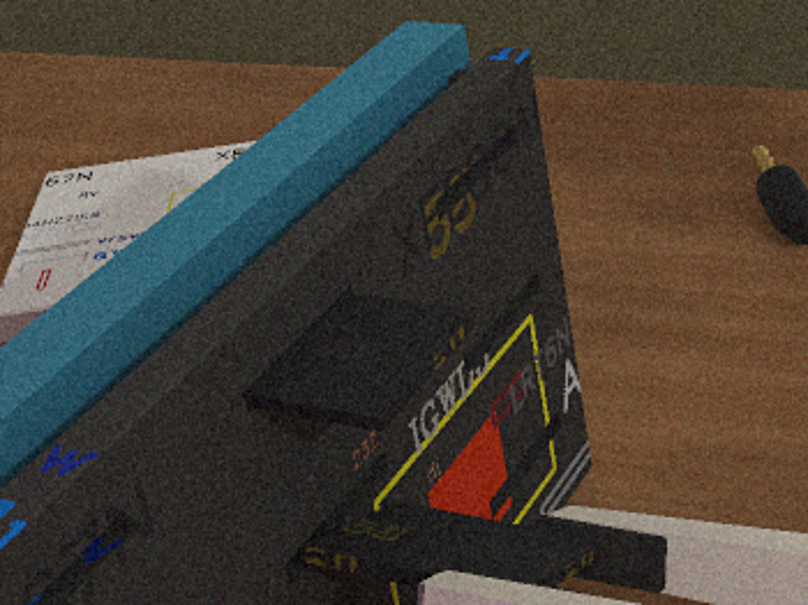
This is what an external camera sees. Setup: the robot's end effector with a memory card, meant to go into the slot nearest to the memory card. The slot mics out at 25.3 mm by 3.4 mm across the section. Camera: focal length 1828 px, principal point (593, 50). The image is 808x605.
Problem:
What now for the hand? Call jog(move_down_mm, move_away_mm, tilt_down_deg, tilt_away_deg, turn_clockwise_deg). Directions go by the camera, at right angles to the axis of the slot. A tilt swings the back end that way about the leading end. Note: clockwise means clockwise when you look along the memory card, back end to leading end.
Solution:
jog(-1.4, -2.1, 0, 0, -24)
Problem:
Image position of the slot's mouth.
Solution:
(338, 515)
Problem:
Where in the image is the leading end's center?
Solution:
(351, 529)
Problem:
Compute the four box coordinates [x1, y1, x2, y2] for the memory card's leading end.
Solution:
[299, 500, 398, 561]
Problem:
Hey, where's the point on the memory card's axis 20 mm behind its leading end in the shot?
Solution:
(481, 557)
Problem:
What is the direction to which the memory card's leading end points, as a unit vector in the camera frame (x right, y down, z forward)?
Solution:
[-0.90, -0.07, 0.43]
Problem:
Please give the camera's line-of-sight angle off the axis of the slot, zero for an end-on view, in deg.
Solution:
59
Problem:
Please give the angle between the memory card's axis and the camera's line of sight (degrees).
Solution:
60
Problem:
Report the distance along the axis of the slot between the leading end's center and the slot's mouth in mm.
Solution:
1.1 mm
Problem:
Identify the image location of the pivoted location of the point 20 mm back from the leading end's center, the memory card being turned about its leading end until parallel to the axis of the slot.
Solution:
(481, 557)
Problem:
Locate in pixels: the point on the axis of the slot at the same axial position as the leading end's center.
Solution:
(345, 517)
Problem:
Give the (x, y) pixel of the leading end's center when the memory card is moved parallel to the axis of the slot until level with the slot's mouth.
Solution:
(344, 528)
